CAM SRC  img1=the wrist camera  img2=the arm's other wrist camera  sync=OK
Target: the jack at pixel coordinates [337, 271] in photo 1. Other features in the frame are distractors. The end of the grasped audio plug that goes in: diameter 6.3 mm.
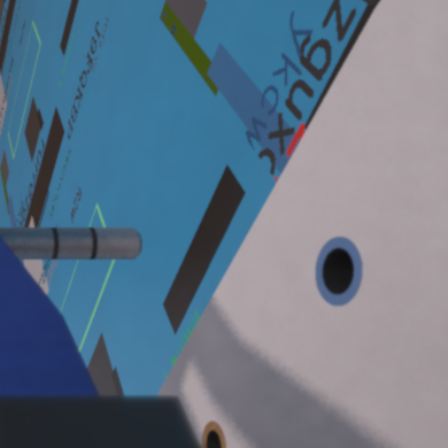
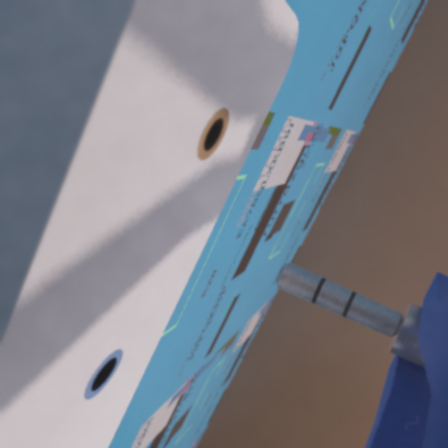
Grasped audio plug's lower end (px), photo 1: (138, 243)
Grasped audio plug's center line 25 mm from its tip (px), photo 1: (12, 243)
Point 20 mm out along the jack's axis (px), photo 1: (204, 260)
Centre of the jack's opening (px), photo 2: (104, 374)
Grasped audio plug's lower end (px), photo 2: (279, 273)
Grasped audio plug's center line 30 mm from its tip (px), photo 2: (399, 326)
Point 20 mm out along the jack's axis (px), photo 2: (211, 423)
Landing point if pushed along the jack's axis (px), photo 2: (218, 239)
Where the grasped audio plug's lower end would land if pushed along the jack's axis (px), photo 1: (211, 249)
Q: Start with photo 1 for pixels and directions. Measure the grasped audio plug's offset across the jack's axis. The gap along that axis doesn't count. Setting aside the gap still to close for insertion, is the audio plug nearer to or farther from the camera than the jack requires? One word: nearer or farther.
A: farther
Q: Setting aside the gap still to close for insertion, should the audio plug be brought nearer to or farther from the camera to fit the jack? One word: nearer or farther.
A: nearer
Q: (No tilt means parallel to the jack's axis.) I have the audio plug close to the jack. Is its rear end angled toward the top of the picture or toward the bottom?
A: Bottom
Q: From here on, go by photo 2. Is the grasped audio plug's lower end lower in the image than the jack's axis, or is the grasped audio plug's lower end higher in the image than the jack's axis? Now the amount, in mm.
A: Higher, 33.4 mm
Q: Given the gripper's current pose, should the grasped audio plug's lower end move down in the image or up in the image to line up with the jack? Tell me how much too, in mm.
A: Down, 33.4 mm
